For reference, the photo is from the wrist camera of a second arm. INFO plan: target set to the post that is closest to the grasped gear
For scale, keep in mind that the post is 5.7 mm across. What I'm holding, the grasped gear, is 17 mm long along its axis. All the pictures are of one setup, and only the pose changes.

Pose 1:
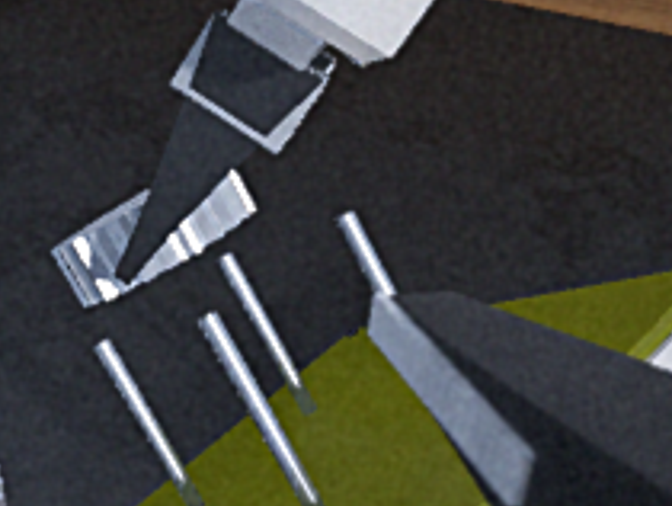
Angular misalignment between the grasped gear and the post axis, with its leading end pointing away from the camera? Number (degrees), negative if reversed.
0.0
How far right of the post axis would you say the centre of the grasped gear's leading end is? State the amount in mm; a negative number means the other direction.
-1.4
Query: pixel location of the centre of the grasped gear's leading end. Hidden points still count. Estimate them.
(166, 256)

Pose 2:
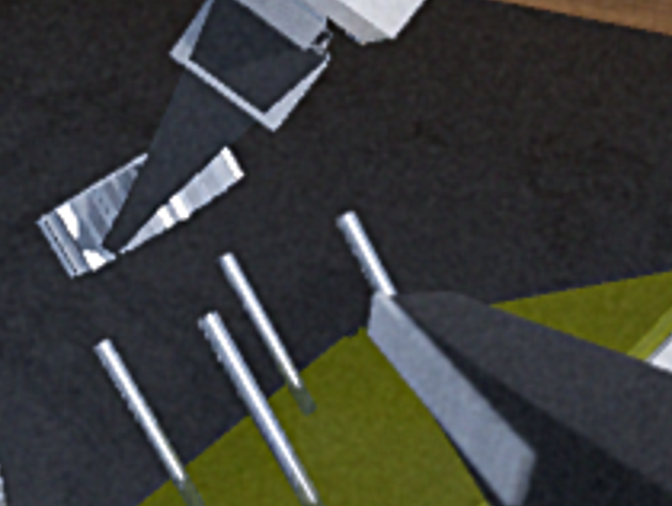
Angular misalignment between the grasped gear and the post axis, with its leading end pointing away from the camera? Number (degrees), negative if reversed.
0.4
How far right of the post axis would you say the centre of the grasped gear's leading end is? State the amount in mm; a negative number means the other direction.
-0.4
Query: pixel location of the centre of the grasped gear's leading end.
(153, 225)

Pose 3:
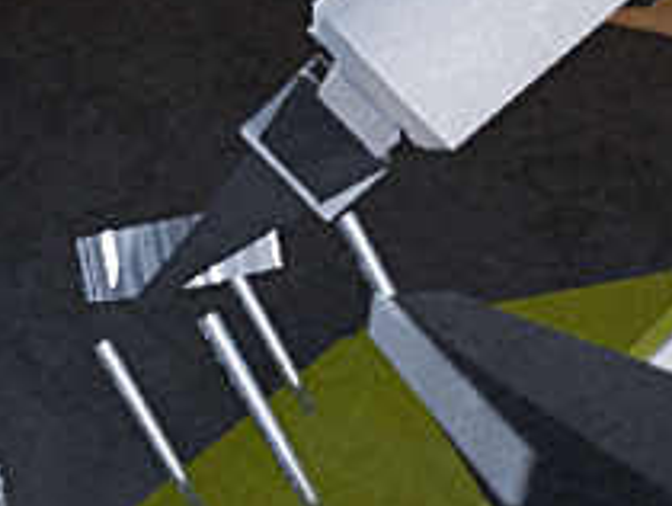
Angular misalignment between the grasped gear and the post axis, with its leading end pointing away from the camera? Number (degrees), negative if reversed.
-5.0
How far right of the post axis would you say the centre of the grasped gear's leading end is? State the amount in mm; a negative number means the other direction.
-1.2
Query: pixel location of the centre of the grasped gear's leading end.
(181, 282)

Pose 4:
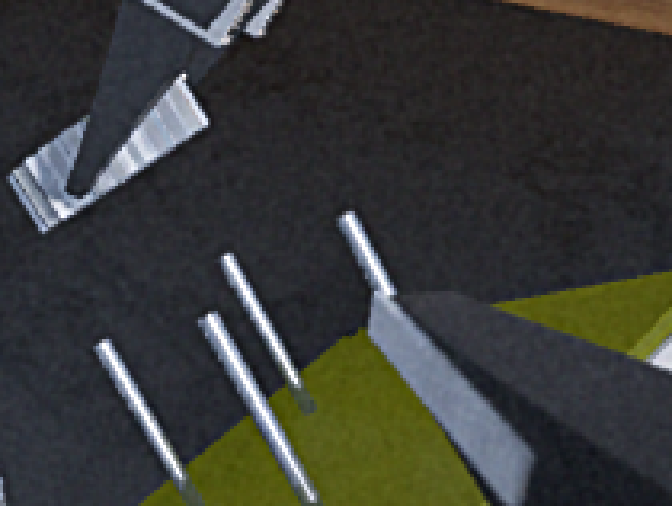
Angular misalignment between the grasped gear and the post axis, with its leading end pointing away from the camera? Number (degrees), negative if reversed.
-2.3
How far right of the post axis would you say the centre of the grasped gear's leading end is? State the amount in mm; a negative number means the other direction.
-1.1
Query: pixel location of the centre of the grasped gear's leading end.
(123, 179)

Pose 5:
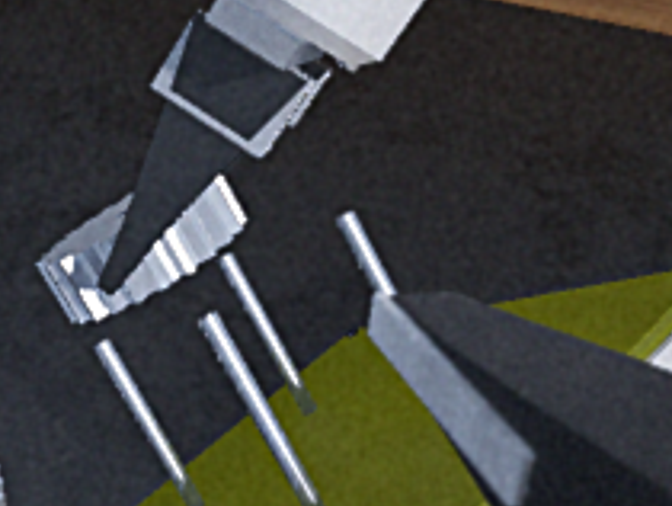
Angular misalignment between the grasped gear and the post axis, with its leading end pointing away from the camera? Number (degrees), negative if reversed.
4.8
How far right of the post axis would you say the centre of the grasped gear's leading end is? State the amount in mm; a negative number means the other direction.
-5.5
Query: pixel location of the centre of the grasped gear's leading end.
(155, 268)
